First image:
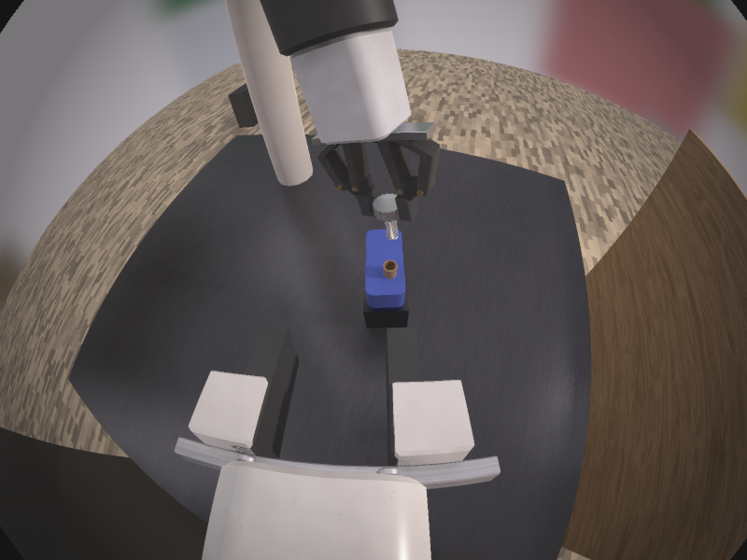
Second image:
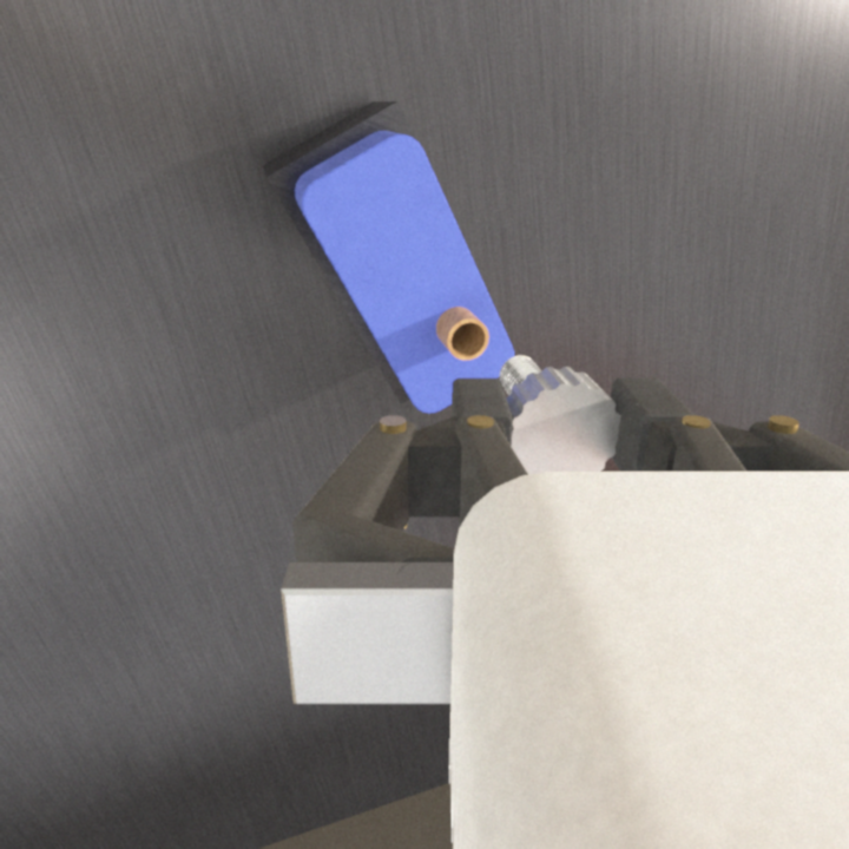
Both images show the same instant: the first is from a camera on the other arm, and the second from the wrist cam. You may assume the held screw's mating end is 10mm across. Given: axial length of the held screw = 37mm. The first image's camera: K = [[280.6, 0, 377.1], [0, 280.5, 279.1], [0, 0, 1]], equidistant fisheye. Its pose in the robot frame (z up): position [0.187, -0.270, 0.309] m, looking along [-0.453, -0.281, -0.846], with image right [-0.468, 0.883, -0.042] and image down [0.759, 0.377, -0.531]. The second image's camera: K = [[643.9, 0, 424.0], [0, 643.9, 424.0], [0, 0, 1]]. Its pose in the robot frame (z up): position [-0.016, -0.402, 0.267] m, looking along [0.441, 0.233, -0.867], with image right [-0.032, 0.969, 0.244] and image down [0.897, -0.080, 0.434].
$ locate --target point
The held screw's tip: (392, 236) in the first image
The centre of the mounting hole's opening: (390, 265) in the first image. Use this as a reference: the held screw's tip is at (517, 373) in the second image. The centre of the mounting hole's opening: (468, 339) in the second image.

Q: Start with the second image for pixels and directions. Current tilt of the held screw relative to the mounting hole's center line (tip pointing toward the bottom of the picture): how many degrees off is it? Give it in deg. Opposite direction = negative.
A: 1
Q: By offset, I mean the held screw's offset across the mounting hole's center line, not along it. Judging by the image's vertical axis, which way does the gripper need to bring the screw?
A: Down
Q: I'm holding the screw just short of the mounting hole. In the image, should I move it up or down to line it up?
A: down
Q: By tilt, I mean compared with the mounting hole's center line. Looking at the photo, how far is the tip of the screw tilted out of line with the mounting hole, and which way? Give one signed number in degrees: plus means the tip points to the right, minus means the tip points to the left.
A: 7°
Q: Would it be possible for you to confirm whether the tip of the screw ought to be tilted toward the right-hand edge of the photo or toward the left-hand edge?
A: It ought to be tilted toward the left-hand edge.
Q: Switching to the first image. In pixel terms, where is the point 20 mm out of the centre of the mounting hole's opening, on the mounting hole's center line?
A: (390, 253)
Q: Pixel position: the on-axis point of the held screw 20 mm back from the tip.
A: (390, 219)
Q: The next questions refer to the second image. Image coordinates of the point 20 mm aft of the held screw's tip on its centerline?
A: (540, 404)
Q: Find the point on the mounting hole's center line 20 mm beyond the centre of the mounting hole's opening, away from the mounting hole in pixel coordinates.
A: (489, 362)
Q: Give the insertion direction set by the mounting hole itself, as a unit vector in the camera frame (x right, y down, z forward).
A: [-0.24, -0.43, 0.87]
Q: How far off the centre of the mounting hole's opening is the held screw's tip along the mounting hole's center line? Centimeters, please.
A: 3.90 cm
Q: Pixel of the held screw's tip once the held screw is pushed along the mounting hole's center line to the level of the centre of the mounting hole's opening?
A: (470, 326)
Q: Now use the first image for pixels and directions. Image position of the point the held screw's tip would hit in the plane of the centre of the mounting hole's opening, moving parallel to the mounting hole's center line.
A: (392, 262)
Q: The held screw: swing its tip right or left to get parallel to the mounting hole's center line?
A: left
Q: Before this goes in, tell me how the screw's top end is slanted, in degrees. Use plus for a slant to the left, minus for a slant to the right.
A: +6°
